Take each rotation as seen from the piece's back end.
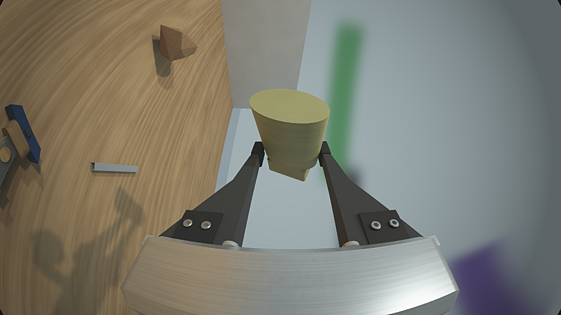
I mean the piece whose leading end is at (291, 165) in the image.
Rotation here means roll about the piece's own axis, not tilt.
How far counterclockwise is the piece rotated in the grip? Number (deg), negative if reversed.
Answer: -23.2
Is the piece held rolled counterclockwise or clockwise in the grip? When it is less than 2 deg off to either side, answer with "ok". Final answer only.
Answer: clockwise
